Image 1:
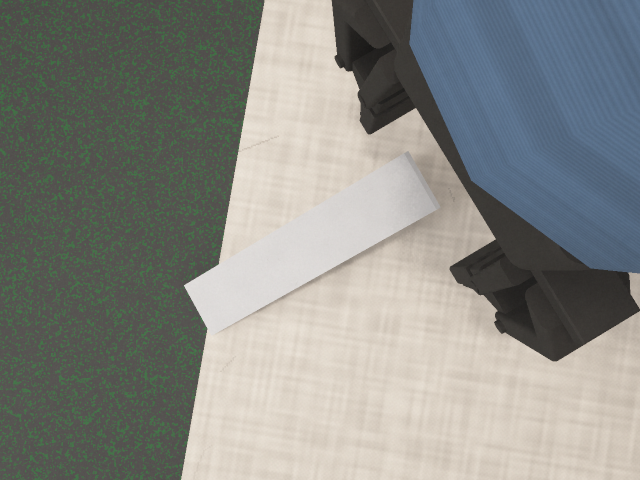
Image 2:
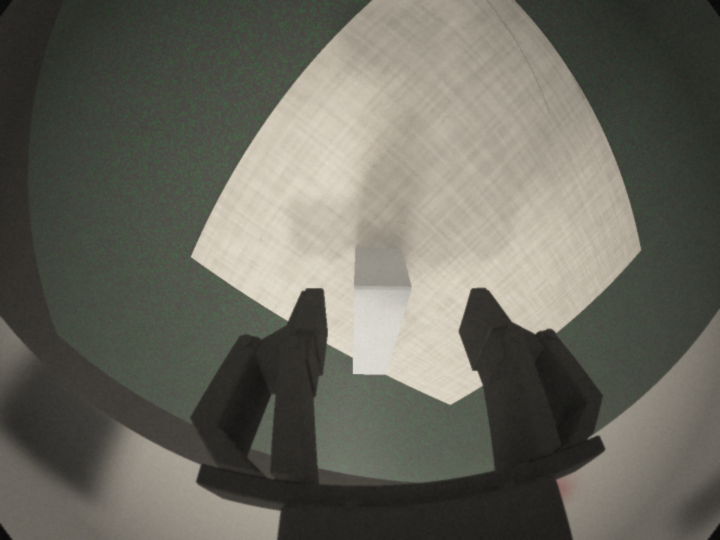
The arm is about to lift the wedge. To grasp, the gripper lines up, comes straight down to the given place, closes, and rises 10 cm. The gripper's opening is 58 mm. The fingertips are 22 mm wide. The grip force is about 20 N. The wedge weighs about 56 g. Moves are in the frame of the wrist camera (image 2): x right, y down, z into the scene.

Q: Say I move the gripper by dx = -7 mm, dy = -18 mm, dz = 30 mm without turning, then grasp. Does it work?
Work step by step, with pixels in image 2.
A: Open fingertips: [319, 269] and [430, 270]
Their height above the table: 20 mm
Way in: clear.
The fingers overlap it by 18 mm from their tips.
Width at the pads: 26 mm
Once gripped, the pads press on it head-on.
Weight: about 56 g
Center of mass: [375, 316], 36 mm horizontally from the middle of where it's gripped
The pads can hold that.
Answer: Yes
